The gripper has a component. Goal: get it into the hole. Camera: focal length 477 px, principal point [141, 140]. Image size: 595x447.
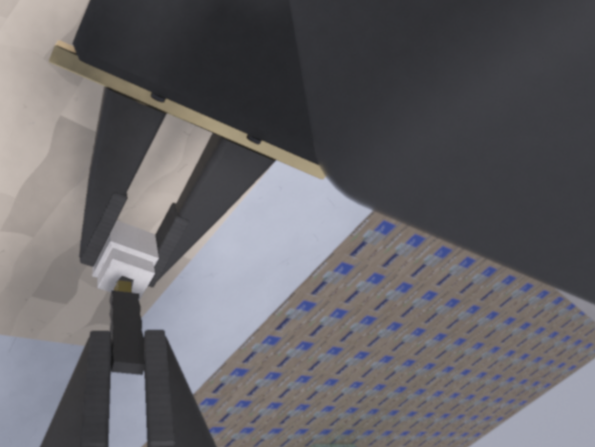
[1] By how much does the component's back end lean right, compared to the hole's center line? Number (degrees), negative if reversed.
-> 1
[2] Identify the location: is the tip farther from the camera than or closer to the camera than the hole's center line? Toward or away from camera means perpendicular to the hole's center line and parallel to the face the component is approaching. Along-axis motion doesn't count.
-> Closer
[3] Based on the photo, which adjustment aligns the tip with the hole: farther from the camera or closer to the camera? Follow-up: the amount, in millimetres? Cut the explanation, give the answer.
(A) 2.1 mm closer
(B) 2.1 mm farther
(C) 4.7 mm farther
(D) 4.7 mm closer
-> C
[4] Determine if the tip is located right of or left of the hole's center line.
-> Left
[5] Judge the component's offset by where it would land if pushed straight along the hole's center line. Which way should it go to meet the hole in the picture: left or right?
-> Right
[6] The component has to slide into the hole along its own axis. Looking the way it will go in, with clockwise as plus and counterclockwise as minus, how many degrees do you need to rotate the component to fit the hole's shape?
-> +13°
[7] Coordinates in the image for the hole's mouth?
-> [125, 281]
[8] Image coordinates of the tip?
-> [123, 285]
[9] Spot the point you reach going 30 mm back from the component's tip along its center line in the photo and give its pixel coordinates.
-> [127, 357]
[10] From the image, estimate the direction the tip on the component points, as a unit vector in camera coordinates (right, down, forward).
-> [-0.07, -0.35, 0.93]
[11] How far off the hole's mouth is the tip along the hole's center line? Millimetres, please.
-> 7.6 mm
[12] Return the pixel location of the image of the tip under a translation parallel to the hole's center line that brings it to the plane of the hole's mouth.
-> [123, 270]
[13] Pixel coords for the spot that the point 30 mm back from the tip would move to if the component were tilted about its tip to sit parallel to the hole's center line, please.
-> [126, 360]
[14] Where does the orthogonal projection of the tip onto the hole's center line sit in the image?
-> [126, 296]
